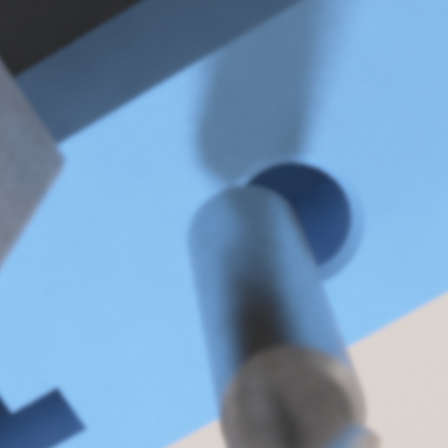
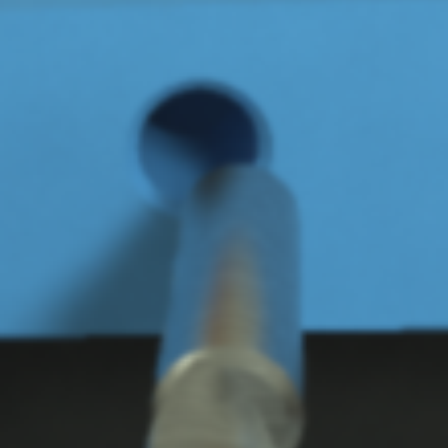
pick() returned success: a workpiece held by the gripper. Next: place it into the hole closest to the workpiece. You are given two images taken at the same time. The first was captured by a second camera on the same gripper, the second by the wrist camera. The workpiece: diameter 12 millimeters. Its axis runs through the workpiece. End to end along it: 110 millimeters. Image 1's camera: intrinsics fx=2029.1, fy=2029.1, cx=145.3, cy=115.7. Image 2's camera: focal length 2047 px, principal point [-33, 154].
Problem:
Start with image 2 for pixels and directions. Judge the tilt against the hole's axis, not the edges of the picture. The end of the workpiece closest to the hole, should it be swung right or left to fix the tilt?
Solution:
It should be swung left.
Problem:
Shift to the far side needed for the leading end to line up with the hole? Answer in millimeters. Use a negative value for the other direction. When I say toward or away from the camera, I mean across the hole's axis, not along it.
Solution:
-4.9
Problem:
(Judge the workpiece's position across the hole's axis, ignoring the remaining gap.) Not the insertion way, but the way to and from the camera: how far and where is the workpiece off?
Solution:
4.9 mm too far from the camera
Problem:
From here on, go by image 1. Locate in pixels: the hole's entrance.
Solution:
[292, 222]
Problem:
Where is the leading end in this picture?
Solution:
[243, 237]
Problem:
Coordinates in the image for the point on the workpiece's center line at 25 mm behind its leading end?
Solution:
[266, 318]
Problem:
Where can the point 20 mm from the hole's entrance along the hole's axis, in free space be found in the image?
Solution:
[297, 292]
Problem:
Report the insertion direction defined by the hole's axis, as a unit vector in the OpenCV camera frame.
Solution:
[0.05, -0.30, 0.95]
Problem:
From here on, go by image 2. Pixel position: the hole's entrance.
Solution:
[198, 150]
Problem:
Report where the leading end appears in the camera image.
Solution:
[240, 216]
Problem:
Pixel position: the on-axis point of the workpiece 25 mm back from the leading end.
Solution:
[234, 307]
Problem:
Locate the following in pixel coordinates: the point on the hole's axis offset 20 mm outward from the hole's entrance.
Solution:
[211, 211]
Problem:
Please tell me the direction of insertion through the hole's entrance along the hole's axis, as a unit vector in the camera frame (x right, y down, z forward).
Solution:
[0.05, -0.30, 0.95]
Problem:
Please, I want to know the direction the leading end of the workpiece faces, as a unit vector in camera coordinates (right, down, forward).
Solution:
[0.15, -0.30, 0.94]
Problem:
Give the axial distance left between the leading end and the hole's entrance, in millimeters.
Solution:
9.3 mm
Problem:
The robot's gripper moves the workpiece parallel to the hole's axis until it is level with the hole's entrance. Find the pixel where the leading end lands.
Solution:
[233, 187]
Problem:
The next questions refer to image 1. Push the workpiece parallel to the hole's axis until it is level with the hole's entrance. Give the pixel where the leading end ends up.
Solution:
[243, 207]
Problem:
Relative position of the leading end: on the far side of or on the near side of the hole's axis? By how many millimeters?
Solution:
near side, 1.9 mm
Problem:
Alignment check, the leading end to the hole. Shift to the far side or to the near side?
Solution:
far side
